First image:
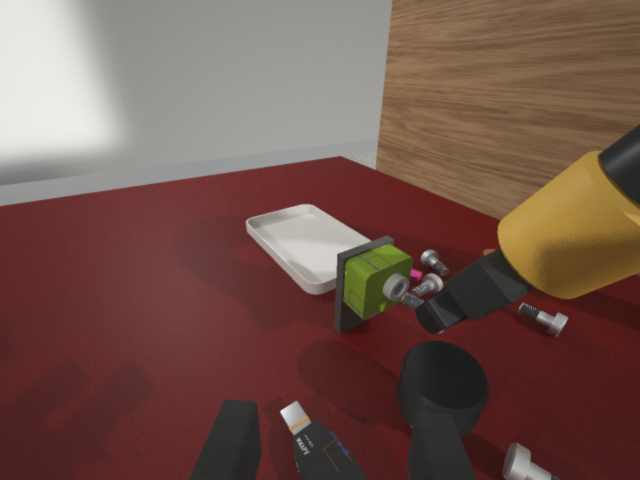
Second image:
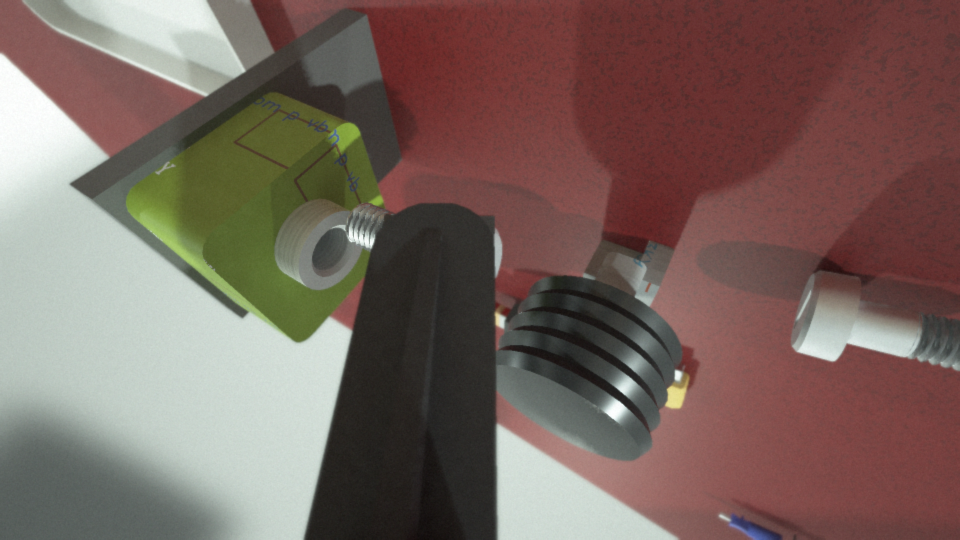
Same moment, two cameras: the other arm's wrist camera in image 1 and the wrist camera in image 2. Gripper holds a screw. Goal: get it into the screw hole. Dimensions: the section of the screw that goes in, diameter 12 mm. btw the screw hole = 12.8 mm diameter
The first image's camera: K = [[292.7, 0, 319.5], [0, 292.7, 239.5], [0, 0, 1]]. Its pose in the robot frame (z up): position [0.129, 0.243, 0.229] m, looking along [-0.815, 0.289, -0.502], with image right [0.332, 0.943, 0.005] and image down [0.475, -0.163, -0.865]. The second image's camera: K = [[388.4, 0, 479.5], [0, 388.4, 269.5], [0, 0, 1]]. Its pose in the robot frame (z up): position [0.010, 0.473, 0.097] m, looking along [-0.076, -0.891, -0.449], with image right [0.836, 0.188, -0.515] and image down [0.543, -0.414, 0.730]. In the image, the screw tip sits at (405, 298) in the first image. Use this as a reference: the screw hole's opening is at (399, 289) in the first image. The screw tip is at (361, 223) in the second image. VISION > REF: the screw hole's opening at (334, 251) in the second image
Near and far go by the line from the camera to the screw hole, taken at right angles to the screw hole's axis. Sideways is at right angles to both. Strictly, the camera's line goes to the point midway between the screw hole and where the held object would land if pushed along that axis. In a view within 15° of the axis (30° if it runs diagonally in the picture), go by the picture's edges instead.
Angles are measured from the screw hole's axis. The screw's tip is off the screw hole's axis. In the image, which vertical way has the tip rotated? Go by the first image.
Down
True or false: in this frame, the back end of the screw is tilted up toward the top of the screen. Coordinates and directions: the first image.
True
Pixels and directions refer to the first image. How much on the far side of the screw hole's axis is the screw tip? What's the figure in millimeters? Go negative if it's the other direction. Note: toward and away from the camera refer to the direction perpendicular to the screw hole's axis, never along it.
10
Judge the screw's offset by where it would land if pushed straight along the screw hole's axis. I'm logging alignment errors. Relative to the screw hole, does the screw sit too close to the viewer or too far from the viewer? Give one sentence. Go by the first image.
It sits too far from the viewer.
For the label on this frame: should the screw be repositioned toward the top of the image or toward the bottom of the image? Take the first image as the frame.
Top
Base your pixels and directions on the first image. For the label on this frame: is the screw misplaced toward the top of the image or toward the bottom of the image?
Bottom
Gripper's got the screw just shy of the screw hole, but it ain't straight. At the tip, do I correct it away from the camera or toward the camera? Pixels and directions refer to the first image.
Away
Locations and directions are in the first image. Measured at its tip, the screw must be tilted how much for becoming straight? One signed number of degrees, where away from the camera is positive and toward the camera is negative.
+5.0°
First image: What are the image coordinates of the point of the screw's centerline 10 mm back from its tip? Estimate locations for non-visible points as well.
(415, 303)
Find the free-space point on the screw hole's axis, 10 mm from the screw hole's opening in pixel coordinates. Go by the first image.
(408, 296)
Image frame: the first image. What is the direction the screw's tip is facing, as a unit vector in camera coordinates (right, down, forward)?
[-0.66, -0.36, 0.66]
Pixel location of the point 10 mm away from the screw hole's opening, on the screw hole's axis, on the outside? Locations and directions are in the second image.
(362, 266)
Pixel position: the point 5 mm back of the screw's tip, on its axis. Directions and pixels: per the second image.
(375, 229)
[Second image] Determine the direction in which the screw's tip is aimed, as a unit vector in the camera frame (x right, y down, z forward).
[-0.84, -0.36, 0.42]
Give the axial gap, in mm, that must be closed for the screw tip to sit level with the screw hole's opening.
4 mm
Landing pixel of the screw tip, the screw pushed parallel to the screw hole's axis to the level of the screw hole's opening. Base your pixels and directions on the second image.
(351, 217)
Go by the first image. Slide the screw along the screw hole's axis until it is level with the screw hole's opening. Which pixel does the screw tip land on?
(402, 295)
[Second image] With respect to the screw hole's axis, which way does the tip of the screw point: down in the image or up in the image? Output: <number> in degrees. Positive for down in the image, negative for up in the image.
2.2
